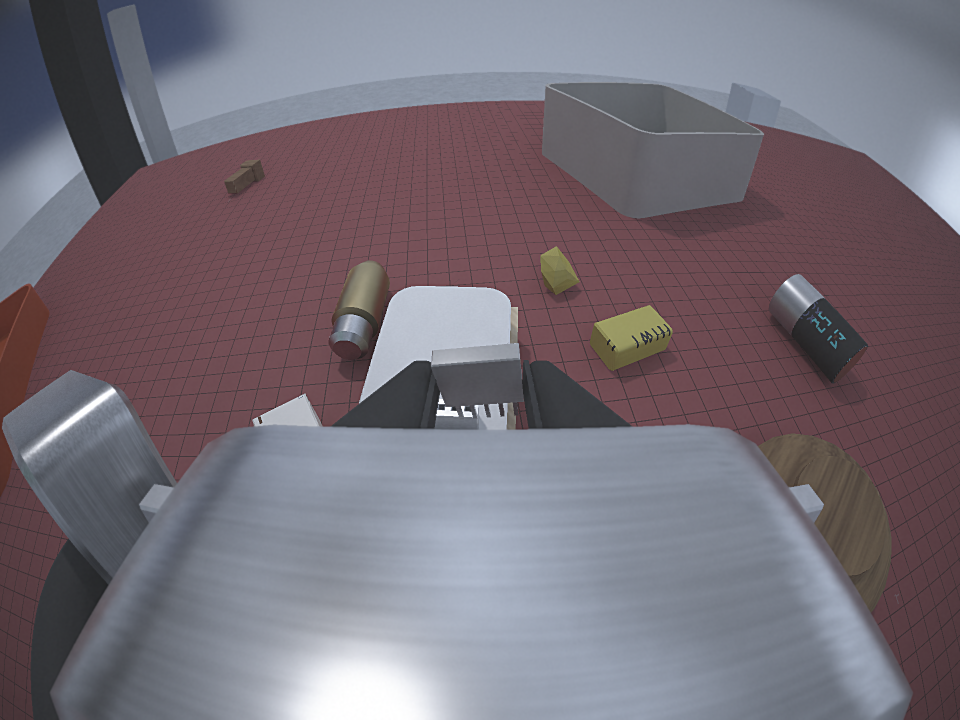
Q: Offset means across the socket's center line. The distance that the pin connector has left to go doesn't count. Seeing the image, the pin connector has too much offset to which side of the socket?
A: The right
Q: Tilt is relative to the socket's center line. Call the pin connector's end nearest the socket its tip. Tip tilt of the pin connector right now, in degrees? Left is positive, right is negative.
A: -6.8°
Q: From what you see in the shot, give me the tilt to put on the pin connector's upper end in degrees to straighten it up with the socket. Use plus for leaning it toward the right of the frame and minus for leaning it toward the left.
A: 6.8°
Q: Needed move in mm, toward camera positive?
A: -4.6 mm
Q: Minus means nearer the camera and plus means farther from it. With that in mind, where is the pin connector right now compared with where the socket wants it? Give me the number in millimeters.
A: -4.6 mm
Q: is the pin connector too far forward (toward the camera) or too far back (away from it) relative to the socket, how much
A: too far forward, 4.6 mm
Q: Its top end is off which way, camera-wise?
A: Toward the camera.
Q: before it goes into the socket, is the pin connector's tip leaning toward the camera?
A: no
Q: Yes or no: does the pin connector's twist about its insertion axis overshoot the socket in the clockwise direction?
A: No
